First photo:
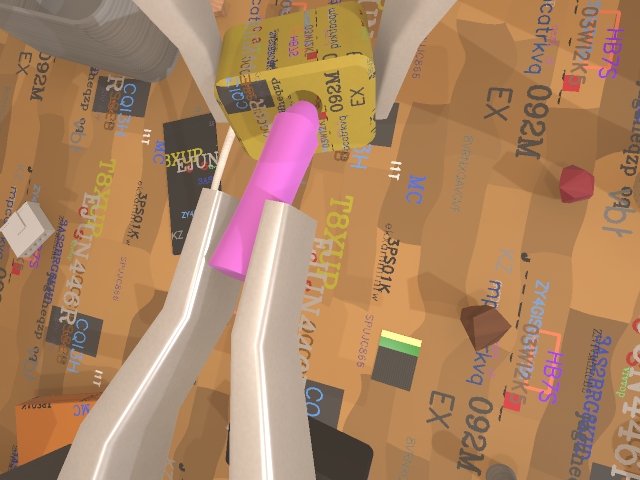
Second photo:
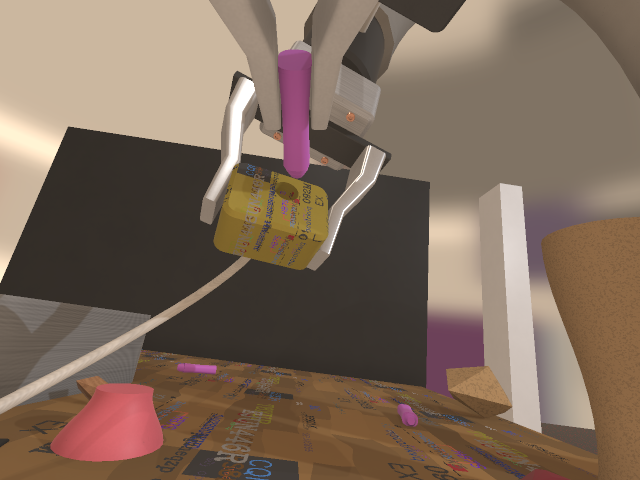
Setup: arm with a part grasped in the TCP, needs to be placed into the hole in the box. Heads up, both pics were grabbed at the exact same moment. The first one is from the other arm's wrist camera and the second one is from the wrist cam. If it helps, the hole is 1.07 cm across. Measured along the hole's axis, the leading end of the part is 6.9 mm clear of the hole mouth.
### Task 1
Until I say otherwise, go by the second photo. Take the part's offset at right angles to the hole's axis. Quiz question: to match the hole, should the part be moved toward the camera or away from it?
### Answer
Toward it
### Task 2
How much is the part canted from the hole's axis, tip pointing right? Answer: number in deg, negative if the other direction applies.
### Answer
19
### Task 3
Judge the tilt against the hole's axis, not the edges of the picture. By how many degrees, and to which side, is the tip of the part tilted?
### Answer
19° to the right
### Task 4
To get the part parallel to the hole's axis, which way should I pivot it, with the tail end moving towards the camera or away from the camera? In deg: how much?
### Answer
away, 9 degrees
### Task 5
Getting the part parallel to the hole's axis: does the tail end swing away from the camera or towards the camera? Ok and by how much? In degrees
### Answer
away, 9 degrees
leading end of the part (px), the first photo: (306, 109)
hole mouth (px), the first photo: (303, 106)
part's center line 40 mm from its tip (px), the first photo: (246, 251)
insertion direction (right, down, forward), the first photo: [-0.01, -0.90, 0.44]
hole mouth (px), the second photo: (286, 191)
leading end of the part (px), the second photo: (296, 173)
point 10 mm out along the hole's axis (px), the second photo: (294, 173)
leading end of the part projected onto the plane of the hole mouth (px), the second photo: (291, 184)
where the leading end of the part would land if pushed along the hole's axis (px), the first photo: (306, 91)
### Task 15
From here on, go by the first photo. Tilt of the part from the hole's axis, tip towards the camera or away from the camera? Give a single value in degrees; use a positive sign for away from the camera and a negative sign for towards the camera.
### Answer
-9
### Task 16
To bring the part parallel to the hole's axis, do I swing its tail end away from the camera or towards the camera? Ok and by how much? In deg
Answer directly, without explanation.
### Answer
towards, 9 degrees
